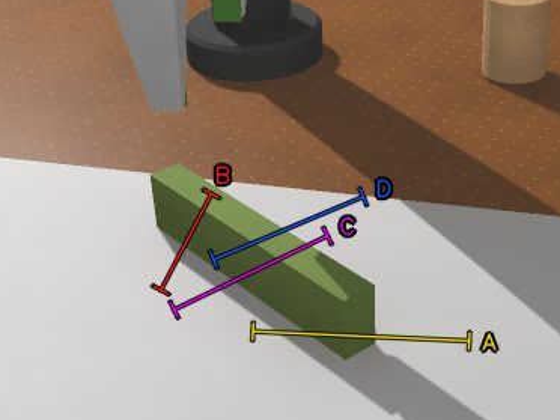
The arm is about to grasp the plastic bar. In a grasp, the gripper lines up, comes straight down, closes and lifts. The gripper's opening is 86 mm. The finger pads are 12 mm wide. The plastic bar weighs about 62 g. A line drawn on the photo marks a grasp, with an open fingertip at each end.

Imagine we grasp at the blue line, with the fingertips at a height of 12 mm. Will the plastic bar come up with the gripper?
Yes.
